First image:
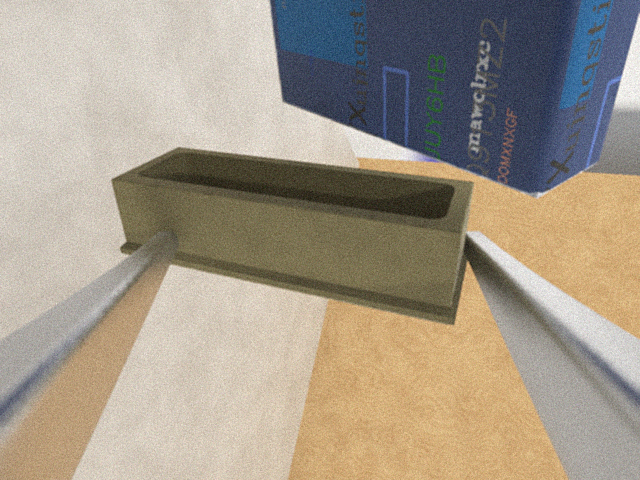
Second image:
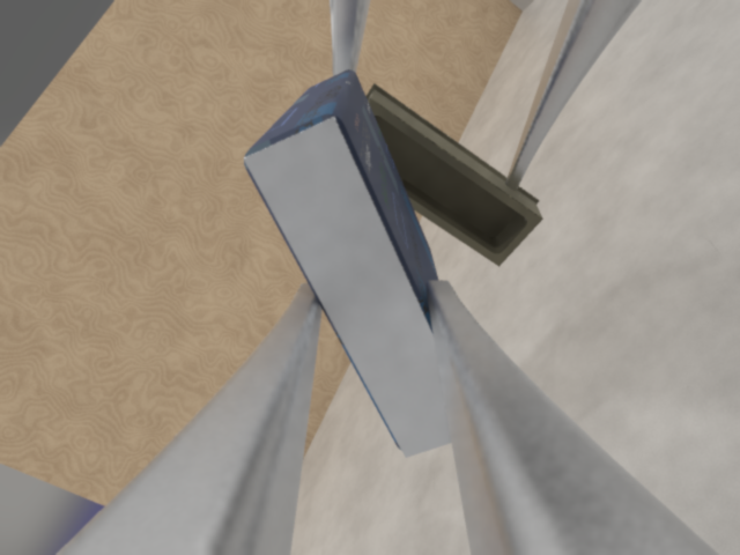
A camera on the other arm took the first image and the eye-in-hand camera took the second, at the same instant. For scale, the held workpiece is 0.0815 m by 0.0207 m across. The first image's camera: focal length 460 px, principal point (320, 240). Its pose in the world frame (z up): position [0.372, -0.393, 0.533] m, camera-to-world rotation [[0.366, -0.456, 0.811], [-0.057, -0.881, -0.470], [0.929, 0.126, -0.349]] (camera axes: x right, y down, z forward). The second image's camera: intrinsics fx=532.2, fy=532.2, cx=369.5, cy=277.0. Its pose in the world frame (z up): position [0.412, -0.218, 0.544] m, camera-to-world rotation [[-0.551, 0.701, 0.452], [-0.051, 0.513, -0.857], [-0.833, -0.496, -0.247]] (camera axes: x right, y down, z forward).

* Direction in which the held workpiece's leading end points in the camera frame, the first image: [0.09, 0.82, 0.56]
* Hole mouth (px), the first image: (288, 179)
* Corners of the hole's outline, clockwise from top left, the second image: (373, 111), (530, 221), (498, 256), (345, 154)
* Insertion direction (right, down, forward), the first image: [0.01, 0.87, 0.49]
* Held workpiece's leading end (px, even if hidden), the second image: (372, 177)
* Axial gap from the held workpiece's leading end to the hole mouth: 14 mm
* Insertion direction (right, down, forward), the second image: [0.09, -0.49, 0.87]
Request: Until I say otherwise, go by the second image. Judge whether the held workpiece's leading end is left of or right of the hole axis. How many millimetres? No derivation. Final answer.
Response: Left, 28 mm
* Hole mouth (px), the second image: (439, 188)
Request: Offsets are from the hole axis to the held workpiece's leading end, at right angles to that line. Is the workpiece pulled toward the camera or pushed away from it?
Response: pulled
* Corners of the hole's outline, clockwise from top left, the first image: (132, 175), (180, 151), (456, 184), (444, 221)
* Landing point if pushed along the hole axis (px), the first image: (402, 182)
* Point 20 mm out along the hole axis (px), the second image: (440, 205)
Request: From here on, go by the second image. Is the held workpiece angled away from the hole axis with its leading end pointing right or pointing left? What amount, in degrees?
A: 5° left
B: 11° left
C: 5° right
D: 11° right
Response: A
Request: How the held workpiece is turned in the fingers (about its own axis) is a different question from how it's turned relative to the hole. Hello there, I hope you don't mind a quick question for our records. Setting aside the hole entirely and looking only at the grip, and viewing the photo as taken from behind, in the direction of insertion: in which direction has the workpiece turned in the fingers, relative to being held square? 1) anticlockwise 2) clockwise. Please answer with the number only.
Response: 1
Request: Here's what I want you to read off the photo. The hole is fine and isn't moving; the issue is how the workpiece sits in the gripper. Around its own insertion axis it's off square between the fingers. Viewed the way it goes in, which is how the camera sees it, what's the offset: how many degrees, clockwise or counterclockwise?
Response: 23 degrees counterclockwise
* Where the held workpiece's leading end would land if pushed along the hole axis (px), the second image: (375, 166)
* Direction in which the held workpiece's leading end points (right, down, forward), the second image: [0.00, -0.43, 0.90]
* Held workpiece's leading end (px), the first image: (406, 126)
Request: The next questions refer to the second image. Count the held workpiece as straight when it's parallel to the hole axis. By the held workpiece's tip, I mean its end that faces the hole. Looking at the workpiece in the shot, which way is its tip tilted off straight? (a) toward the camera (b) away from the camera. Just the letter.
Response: b
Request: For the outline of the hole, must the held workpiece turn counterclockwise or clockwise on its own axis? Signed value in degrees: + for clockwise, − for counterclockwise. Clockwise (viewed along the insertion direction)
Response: -33
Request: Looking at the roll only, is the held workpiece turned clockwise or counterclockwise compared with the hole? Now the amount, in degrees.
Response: Clockwise, 33°
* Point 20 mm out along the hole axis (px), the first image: (284, 100)
